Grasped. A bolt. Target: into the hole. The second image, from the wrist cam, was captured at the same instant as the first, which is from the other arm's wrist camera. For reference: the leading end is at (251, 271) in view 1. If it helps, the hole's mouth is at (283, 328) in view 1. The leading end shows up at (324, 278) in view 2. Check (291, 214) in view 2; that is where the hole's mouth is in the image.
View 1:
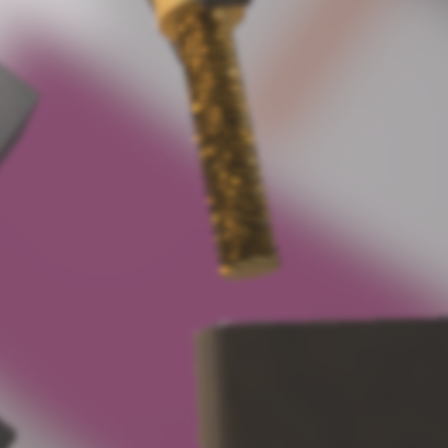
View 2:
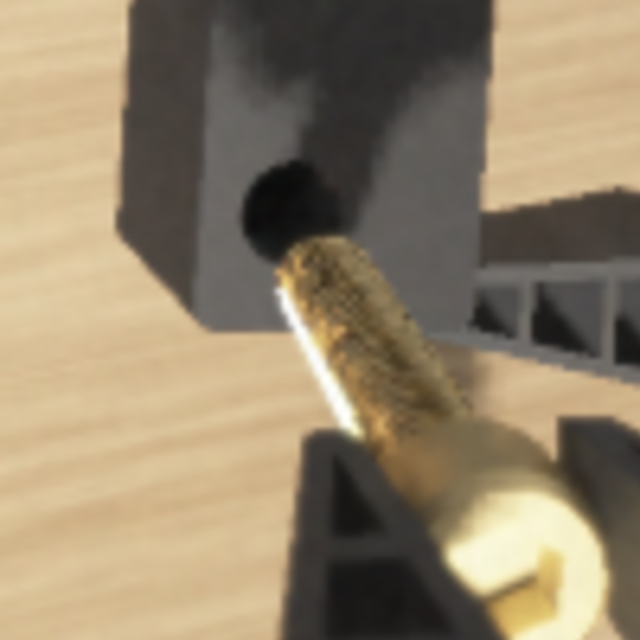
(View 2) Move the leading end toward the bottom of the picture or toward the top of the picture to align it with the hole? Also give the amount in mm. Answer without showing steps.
Up, 3.5 mm
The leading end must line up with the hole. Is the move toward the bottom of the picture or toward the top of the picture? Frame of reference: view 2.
Up
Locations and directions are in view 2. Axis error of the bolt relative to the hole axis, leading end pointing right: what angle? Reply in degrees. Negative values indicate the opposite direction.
+8
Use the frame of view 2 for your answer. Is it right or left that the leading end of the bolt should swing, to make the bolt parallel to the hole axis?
Left
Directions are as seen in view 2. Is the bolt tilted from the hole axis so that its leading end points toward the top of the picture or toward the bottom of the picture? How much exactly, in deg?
Up, 5 degrees
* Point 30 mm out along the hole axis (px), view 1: (265, 95)
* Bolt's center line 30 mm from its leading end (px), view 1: (209, 59)
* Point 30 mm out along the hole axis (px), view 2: (448, 326)
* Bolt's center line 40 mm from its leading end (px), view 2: (486, 552)
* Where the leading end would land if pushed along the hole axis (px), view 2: (294, 254)
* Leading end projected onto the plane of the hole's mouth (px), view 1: (255, 329)
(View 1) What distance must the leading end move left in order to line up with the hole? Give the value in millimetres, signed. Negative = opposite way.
-3.4
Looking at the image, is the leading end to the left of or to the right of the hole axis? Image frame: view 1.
Left
